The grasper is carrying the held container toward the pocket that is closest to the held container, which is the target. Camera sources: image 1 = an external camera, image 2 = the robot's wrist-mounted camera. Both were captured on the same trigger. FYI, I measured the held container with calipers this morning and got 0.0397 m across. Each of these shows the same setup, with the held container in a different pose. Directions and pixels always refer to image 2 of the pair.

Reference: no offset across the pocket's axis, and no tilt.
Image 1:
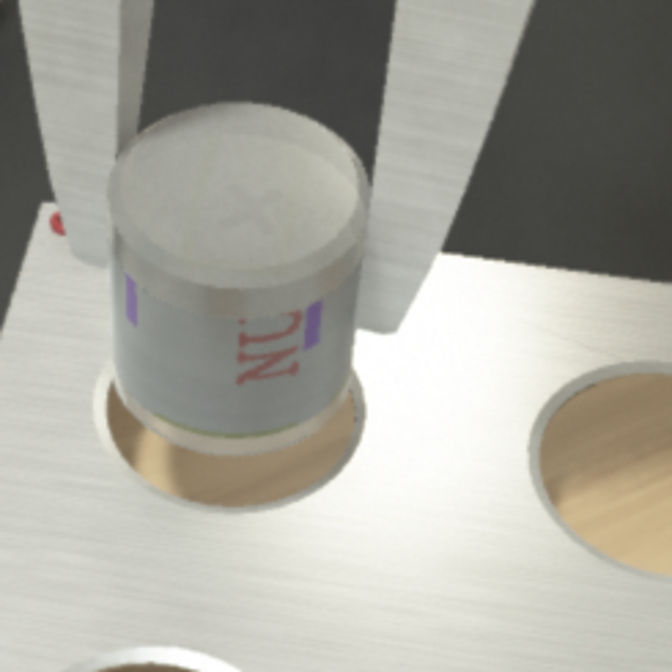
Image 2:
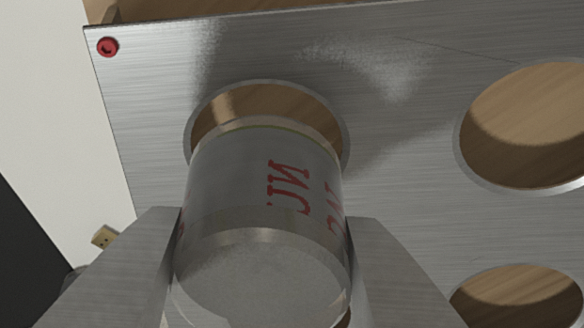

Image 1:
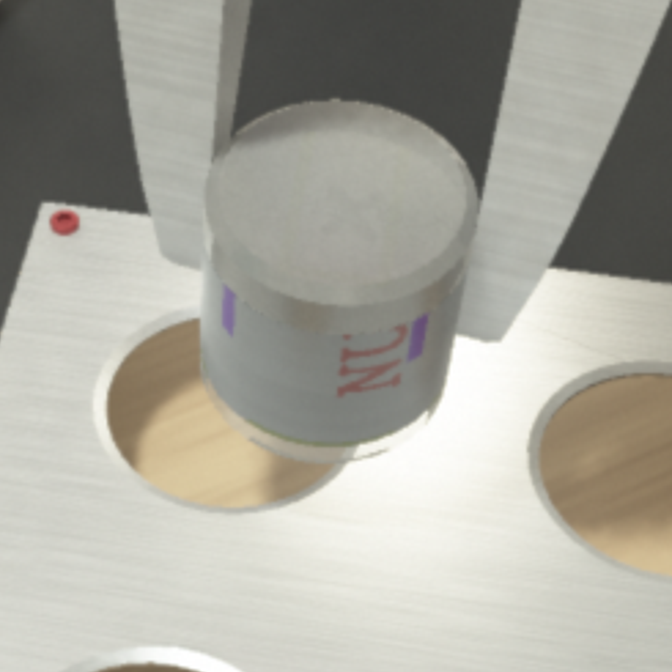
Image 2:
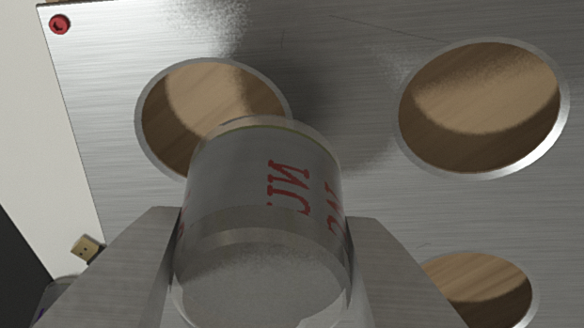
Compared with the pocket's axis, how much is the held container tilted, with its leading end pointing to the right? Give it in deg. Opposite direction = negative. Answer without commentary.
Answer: -1
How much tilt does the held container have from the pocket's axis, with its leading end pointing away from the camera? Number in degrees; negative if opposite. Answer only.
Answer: -3
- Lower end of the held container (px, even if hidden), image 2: [264, 170]
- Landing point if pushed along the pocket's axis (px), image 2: [267, 135]
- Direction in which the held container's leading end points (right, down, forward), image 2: [0.08, -0.59, 0.81]

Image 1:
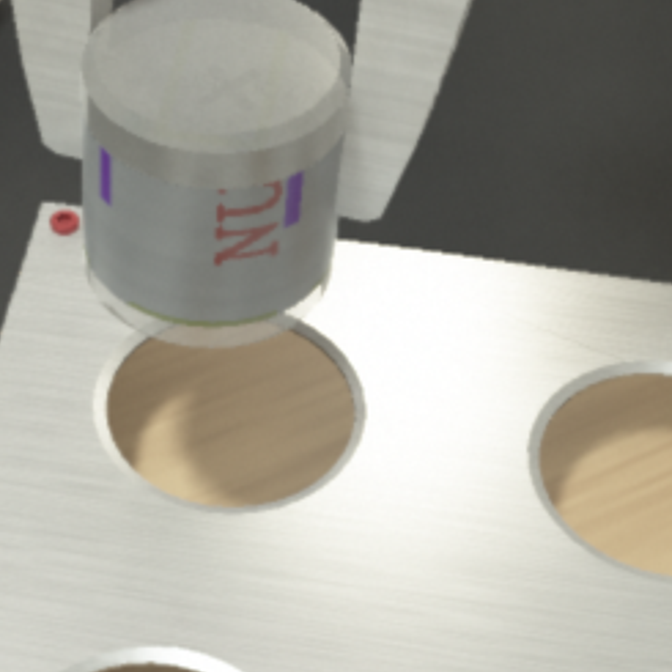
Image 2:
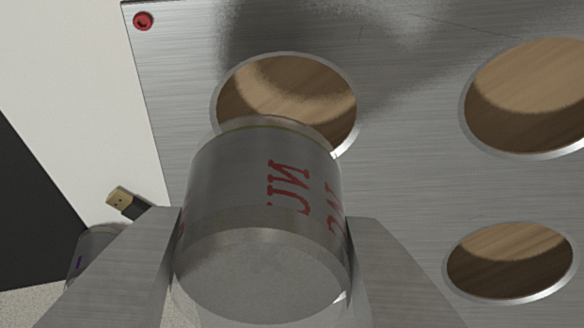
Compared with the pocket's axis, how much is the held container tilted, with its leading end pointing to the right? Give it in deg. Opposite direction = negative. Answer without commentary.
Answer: 0
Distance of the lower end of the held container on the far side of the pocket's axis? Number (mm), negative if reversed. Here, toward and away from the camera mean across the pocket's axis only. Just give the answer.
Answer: -4
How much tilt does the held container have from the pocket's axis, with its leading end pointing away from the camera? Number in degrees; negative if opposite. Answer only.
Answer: +3
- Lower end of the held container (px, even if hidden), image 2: [264, 170]
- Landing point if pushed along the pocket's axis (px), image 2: [267, 105]
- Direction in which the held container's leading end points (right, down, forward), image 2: [0.08, -0.59, 0.81]

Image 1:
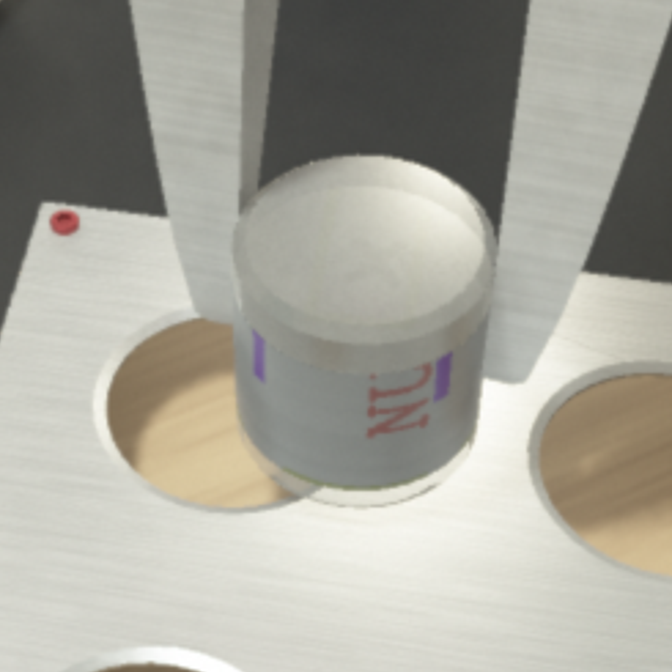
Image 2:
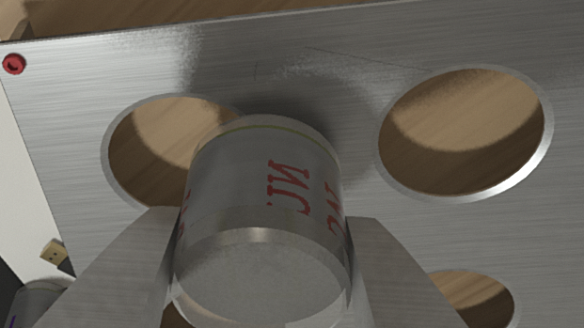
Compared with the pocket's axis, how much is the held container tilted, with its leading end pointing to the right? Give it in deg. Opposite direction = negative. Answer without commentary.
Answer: +3
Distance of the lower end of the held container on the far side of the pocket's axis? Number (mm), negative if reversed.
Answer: -2
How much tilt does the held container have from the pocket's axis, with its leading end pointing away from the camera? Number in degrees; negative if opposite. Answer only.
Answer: 0
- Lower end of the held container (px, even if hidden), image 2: [264, 170]
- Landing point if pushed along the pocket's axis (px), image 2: [264, 162]
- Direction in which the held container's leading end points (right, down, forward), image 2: [0.08, -0.59, 0.81]

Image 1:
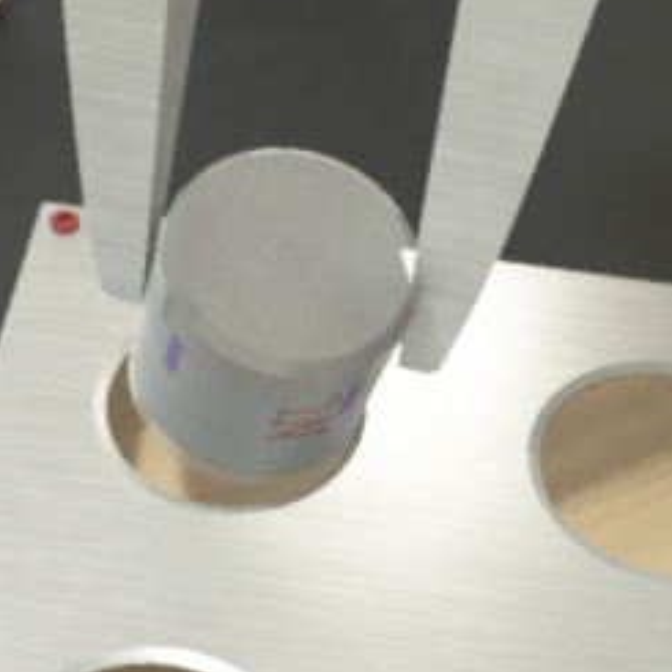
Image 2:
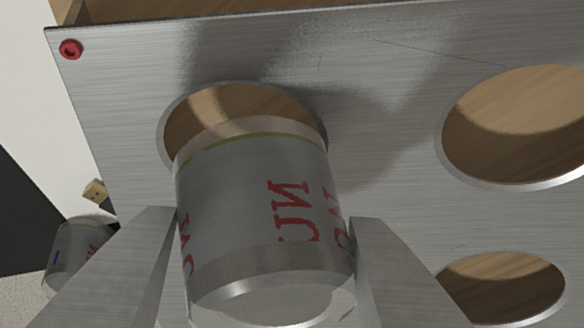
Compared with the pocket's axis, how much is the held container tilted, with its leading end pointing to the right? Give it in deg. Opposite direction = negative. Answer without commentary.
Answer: -12
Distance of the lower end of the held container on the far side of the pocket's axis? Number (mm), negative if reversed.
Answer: -2
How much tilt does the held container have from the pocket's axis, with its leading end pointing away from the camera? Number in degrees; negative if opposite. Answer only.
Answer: -10
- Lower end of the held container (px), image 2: [248, 156]
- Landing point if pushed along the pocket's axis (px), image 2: [249, 142]
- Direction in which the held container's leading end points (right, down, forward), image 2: [-0.13, -0.80, 0.59]

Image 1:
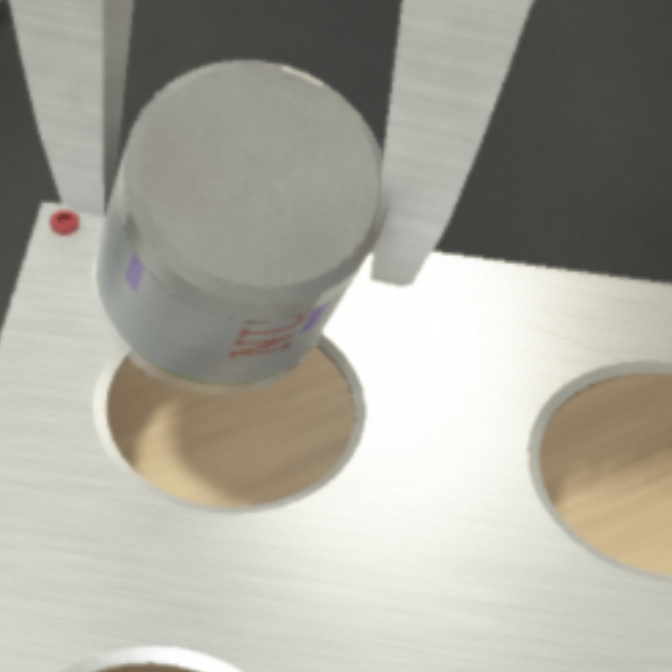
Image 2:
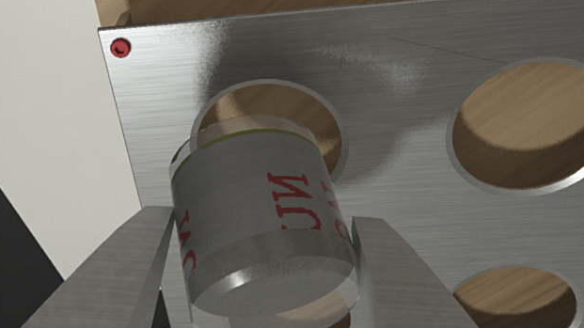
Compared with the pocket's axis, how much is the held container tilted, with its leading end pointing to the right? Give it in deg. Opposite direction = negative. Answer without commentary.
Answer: -15
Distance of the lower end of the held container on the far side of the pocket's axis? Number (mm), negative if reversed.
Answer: -8
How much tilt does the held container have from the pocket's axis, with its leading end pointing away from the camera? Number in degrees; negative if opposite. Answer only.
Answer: -16
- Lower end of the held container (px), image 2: [243, 160]
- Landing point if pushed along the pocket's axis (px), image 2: [246, 122]
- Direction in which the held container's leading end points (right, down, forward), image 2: [-0.17, -0.74, 0.66]
